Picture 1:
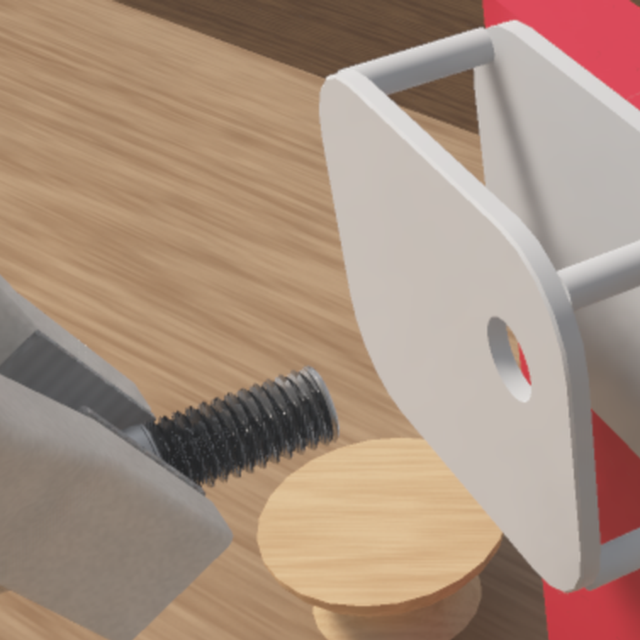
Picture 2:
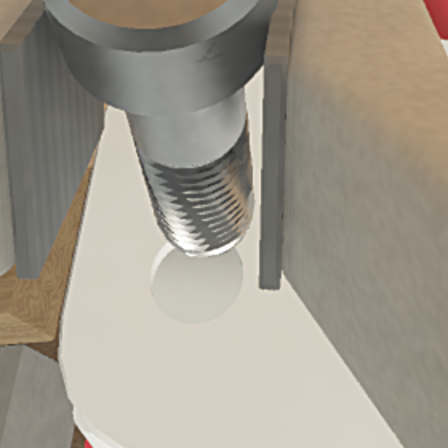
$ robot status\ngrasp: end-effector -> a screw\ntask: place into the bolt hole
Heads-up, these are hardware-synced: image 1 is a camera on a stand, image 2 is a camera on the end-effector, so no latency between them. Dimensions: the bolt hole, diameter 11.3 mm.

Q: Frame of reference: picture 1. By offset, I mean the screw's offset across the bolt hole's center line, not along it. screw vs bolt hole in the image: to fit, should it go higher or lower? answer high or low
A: low
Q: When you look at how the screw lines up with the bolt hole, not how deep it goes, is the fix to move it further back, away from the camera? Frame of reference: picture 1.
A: No
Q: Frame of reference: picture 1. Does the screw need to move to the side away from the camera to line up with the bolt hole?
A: No
